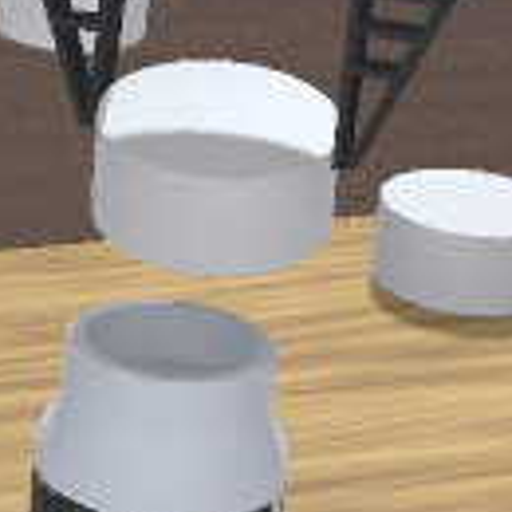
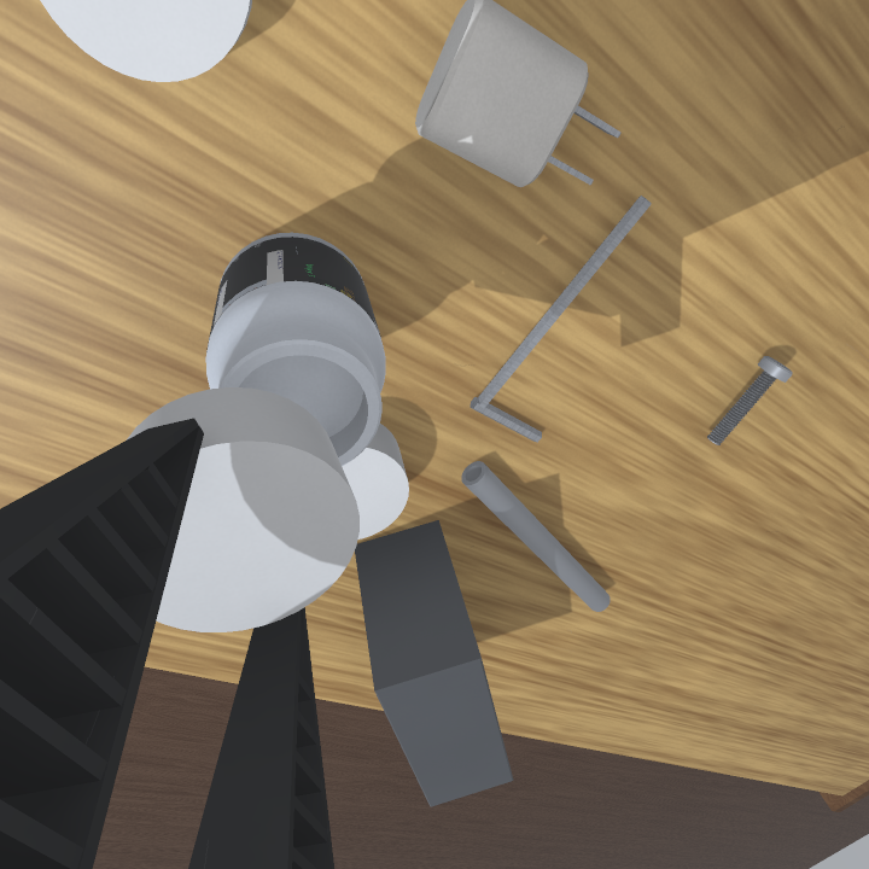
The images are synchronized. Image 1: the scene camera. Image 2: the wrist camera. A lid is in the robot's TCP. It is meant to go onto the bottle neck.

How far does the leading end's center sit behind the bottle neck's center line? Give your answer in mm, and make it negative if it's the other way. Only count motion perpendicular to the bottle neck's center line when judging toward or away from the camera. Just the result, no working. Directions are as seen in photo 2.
4.1

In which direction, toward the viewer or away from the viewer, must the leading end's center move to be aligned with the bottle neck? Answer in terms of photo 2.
toward

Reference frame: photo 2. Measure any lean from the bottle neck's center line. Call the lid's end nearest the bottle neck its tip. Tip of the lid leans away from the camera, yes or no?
Yes

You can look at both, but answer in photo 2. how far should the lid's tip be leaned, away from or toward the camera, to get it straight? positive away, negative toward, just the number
-4°

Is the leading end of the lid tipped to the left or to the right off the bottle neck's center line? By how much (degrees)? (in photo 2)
8 deg left
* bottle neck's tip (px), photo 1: [171, 340]
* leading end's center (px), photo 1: [212, 215]
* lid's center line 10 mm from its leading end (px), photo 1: [216, 163]
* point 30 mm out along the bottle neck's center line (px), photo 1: [188, 170]
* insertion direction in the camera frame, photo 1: [-0.09, 0.94, 0.32]
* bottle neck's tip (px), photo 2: [301, 414]
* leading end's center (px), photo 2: [232, 481]
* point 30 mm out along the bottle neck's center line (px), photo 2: [307, 507]
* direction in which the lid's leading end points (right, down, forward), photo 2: [-0.35, -0.50, 0.79]
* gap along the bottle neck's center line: 17.5 mm
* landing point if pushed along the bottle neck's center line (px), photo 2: [236, 429]
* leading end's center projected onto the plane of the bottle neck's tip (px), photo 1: [202, 311]

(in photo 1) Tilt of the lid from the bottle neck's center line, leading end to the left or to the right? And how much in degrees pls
1 deg right
